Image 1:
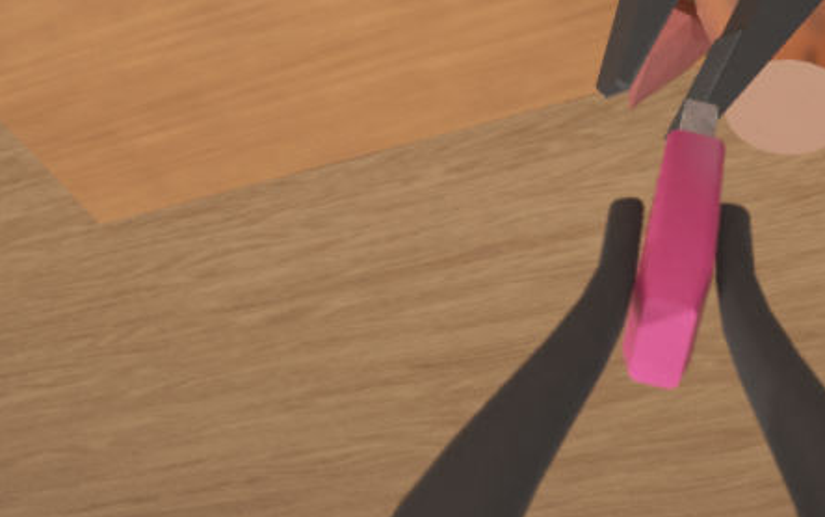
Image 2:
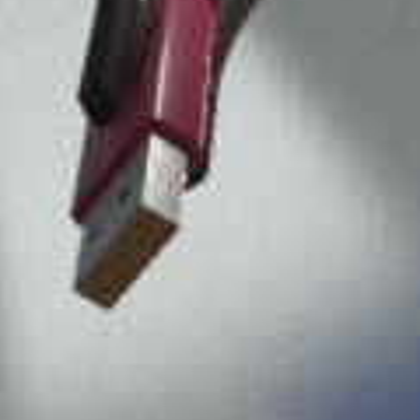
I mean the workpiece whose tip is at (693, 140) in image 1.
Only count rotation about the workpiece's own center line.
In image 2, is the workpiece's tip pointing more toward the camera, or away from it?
toward
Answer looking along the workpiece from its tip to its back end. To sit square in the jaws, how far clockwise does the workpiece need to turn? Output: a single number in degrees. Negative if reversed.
9.6
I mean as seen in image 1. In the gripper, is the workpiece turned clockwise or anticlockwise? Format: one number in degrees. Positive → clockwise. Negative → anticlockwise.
9.6
